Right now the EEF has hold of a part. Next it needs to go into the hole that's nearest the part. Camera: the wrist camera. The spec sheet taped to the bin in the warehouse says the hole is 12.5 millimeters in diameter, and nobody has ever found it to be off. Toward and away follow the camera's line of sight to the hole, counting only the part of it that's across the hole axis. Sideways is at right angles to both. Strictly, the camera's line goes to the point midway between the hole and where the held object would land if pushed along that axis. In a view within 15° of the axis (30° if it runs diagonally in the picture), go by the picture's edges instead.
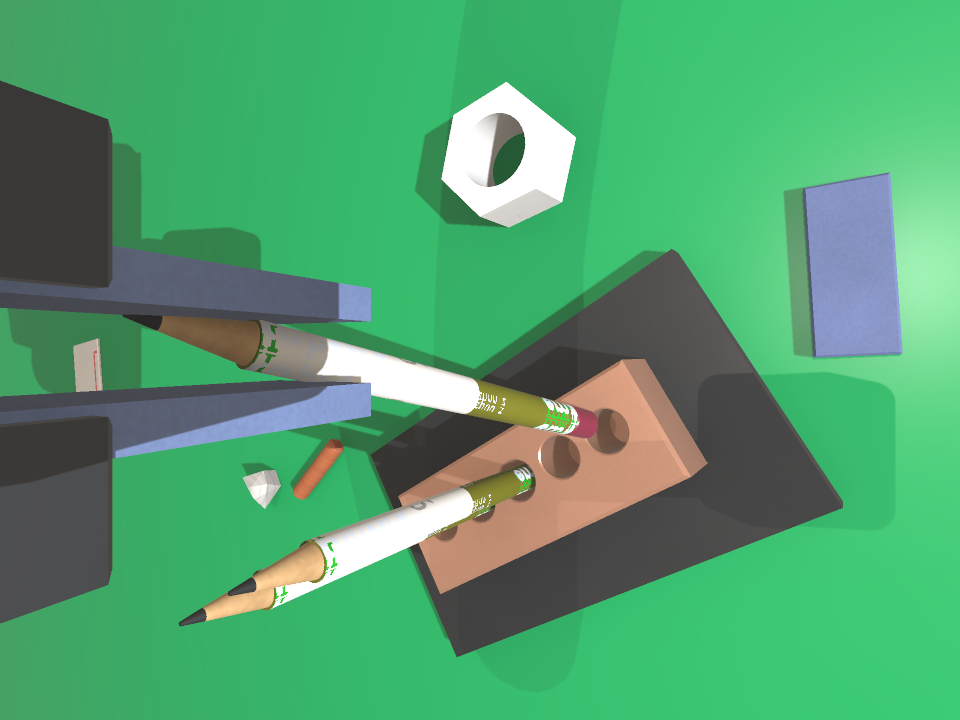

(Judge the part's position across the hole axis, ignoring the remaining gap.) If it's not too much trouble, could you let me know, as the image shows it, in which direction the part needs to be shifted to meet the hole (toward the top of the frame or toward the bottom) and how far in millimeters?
Toward the bottom of the frame, 3.3 mm
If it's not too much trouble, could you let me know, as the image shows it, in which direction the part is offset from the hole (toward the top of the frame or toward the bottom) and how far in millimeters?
Toward the top of the frame, 3.3 mm
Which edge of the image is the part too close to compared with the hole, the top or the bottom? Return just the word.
top
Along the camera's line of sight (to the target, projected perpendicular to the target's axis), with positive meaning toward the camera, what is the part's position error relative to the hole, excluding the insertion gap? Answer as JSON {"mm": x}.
{"mm": -3.8}
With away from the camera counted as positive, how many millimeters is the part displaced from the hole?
3.8 mm
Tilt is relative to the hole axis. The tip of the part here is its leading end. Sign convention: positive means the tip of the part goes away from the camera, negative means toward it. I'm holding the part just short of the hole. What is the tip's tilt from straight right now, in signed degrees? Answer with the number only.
-4
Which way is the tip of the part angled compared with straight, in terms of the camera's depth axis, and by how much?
Toward the camera, 4°
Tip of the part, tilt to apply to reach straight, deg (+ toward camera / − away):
-4°
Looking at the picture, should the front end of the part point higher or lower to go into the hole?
higher
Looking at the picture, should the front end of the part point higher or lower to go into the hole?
higher
